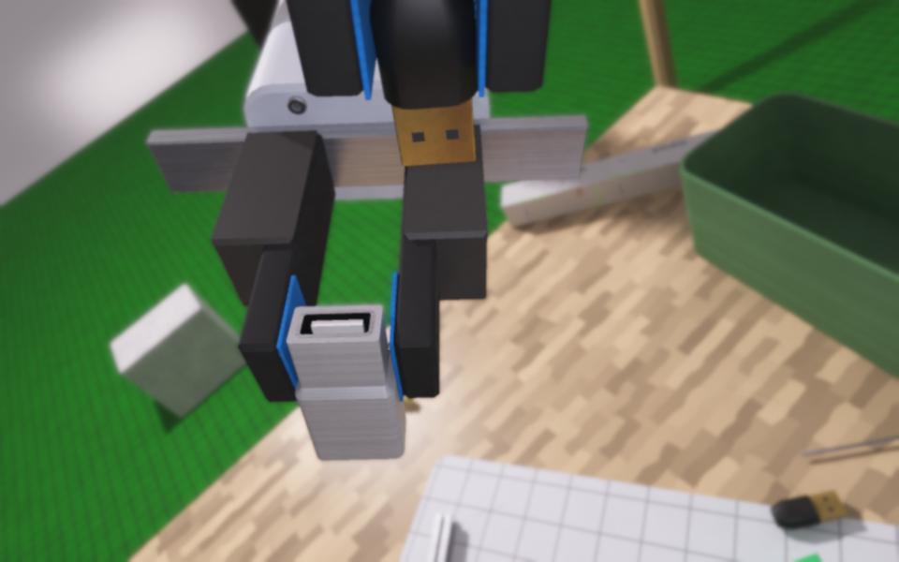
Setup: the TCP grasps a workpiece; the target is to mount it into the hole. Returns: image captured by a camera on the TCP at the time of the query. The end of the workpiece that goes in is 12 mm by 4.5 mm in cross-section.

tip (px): (438, 155)
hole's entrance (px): (335, 323)
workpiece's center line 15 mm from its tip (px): (429, 73)
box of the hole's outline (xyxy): [299, 312, 371, 334]
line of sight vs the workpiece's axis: 52°
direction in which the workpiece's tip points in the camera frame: [0.08, 0.64, 0.77]
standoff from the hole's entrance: 29 mm
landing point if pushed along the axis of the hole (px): (446, 286)
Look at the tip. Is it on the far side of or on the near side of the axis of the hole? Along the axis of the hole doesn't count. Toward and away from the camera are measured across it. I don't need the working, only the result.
far side
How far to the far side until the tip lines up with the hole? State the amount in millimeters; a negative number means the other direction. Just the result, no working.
-6
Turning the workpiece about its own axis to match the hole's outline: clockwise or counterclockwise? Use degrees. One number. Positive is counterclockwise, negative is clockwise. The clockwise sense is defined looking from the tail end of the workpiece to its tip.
0
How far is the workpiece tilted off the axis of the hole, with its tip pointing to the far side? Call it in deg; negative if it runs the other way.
8
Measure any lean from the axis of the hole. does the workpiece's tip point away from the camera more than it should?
yes
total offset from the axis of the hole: 22 mm
